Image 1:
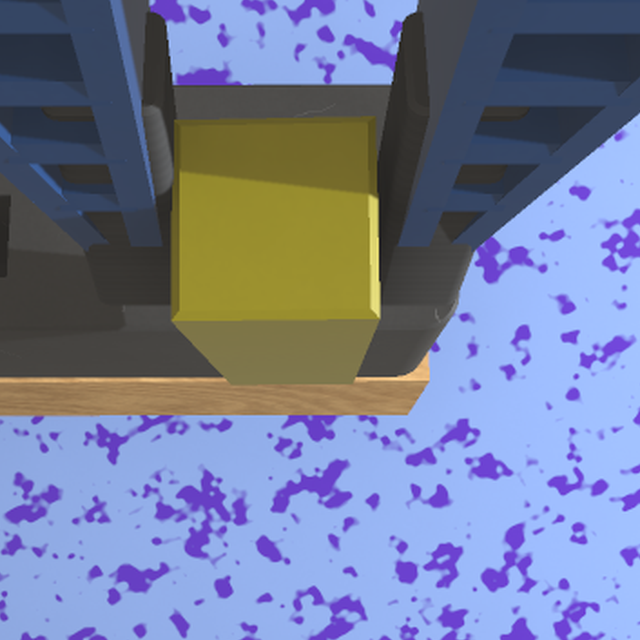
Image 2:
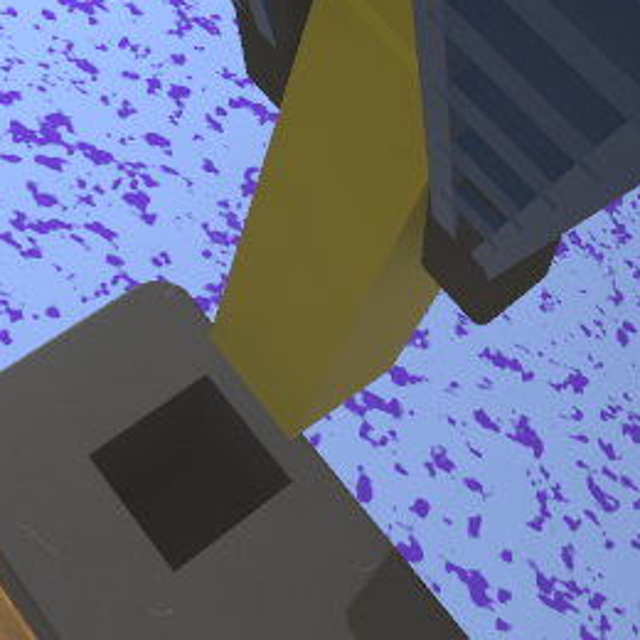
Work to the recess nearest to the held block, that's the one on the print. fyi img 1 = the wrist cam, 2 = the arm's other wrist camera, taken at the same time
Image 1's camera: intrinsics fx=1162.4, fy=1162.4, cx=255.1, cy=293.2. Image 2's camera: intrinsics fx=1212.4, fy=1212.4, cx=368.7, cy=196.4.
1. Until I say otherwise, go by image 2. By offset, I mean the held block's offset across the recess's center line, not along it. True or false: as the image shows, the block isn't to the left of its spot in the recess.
True
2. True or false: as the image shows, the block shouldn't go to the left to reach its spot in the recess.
False
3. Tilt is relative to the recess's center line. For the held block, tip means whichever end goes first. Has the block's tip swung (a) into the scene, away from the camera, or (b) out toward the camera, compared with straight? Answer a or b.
b
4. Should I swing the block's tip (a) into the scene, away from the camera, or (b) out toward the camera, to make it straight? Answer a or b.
a
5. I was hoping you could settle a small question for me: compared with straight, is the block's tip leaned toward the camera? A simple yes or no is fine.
Yes
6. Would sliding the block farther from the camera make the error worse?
Yes
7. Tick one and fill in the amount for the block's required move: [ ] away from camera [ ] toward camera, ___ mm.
Toward camera, 13.4 mm
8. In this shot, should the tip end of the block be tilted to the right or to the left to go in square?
It should be tilted to the right.
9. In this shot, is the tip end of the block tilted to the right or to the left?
It's tilted to the left.
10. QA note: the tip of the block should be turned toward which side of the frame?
Right
